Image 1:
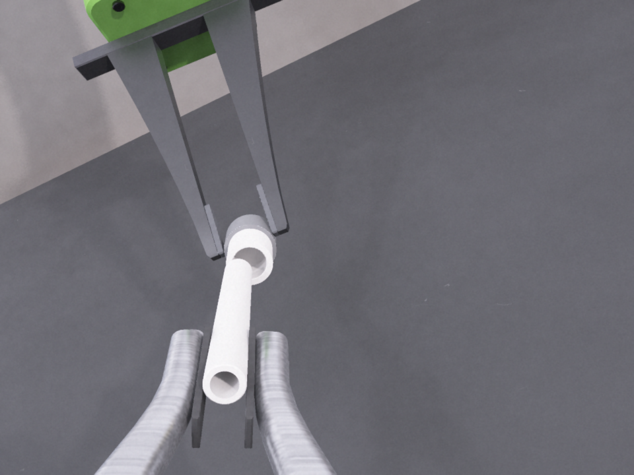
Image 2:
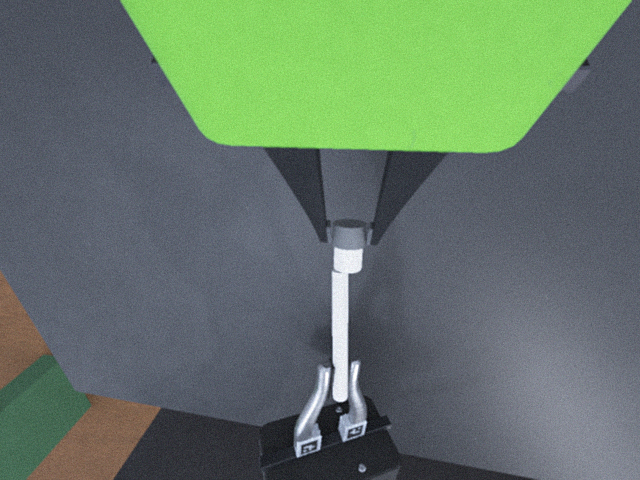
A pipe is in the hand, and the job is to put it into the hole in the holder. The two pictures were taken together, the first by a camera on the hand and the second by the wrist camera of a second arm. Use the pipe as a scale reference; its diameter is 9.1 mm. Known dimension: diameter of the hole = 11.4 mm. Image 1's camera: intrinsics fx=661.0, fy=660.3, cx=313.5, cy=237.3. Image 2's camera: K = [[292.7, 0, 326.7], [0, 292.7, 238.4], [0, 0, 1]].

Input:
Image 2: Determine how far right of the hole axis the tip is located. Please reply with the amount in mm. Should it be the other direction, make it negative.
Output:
-4

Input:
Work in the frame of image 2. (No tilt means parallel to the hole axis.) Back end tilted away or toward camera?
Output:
toward

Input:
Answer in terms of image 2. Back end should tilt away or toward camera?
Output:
away

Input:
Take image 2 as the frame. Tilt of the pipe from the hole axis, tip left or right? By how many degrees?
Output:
Left, 3°

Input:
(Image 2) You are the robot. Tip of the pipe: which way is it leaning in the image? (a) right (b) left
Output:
b
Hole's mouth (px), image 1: (249, 263)
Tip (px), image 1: (238, 272)
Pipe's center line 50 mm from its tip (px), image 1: (231, 325)
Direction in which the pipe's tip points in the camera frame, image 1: [-0.08, -0.22, 0.97]
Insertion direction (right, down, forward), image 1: [-0.07, -0.33, 0.94]
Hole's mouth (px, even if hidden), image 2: (347, 267)
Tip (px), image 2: (340, 270)
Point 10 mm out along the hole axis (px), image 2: (346, 282)
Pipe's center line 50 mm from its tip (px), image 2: (340, 348)
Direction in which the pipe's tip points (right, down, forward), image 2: [-0.01, -0.97, -0.22]
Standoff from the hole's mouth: 3 mm
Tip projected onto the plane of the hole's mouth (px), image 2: (340, 266)
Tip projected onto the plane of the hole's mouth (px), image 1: (238, 269)

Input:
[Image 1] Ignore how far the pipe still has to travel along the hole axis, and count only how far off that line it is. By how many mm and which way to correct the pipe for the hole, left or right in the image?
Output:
3 mm right

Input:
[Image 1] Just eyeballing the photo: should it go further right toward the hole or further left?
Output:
It should go further right.
